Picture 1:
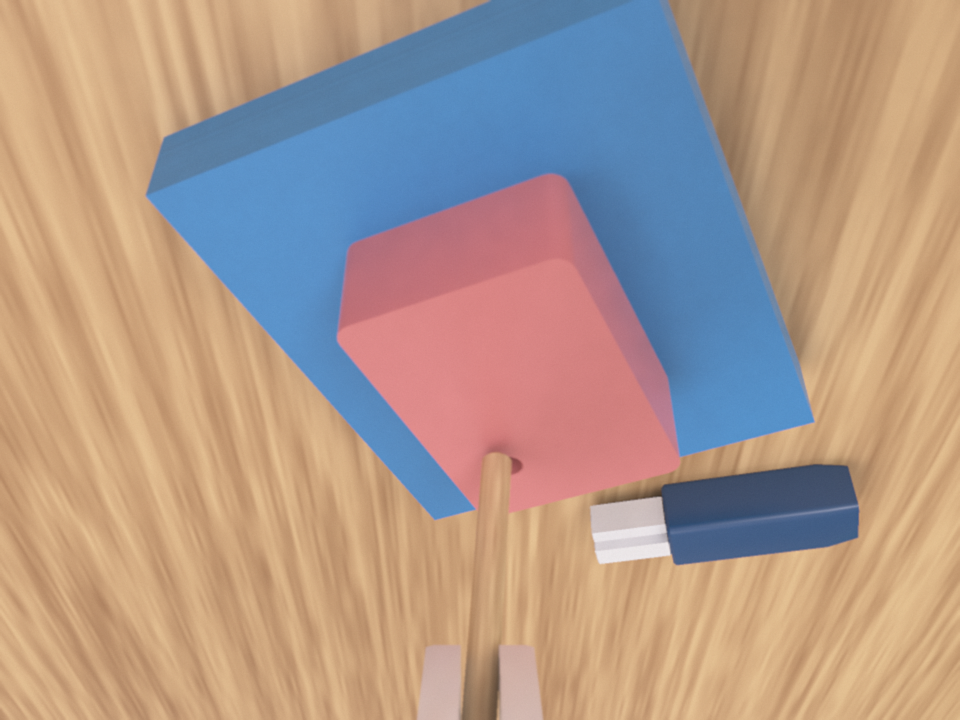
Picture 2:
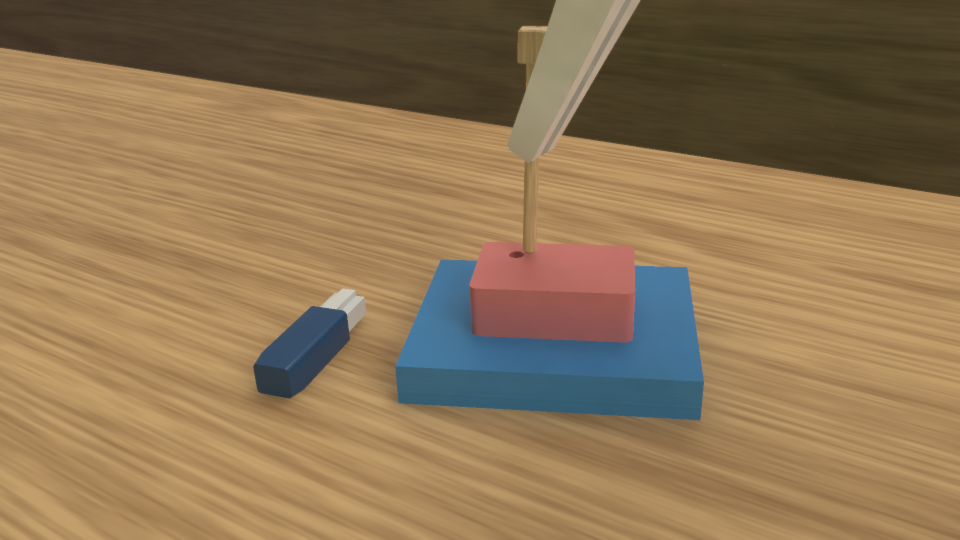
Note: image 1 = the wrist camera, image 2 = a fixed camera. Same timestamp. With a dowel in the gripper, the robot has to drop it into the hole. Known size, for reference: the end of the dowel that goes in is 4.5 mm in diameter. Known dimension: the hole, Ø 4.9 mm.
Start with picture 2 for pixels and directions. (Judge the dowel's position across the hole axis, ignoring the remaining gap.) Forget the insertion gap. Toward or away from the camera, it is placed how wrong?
Too much toward the camera
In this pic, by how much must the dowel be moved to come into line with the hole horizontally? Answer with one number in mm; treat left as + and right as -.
+4.3 mm
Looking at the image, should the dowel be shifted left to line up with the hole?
Yes
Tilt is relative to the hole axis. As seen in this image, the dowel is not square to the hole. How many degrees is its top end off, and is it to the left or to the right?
2 degrees, to the right
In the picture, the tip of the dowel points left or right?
left
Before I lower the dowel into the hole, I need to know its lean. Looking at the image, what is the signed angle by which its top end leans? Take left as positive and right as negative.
-2°
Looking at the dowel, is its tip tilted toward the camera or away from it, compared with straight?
toward
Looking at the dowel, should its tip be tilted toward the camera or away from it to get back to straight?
away
